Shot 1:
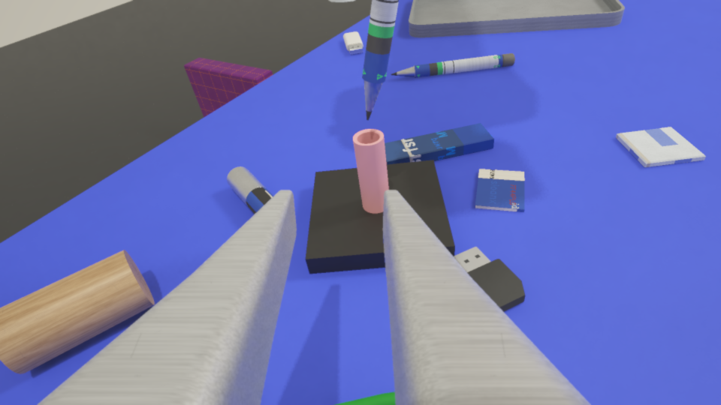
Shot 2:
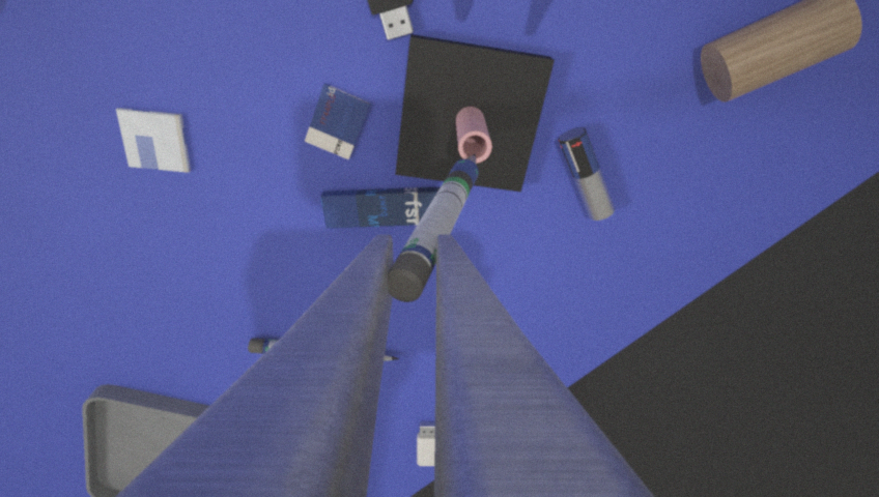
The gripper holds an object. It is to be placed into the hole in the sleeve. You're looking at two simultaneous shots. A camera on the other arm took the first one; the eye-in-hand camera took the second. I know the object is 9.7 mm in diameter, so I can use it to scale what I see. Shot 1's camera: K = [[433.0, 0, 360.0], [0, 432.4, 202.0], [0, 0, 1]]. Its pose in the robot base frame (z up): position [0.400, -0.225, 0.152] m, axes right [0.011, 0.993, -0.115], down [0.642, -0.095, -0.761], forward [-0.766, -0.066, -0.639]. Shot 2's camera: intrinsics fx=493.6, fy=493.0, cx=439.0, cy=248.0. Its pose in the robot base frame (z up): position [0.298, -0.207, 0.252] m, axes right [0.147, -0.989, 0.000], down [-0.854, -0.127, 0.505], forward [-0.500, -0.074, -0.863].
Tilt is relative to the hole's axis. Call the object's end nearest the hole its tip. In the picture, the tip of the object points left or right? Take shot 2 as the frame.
right
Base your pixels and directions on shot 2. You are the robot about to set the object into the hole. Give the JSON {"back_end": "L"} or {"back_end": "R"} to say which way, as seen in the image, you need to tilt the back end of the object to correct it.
{"back_end": "R"}
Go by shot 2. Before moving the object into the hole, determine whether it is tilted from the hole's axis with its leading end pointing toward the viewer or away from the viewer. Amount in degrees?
Away, 3 degrees
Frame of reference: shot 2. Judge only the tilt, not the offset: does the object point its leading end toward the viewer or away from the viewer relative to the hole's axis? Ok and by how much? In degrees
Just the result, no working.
Away, 3 degrees
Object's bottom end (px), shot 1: (367, 119)
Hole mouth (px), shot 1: (368, 137)
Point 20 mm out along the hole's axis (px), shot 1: (363, 96)
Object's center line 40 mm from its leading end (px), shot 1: (381, 25)
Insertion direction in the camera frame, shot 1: [0.12, 0.76, 0.64]
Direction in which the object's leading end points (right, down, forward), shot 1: [-0.12, 0.78, 0.61]
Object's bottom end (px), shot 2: (474, 154)
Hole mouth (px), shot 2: (475, 147)
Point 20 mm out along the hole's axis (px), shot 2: (478, 164)
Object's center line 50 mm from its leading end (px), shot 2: (446, 205)
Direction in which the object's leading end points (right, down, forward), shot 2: [0.24, -0.49, 0.84]
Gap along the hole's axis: 8.5 mm
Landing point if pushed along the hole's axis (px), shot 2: (473, 148)
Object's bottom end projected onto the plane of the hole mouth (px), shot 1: (369, 136)
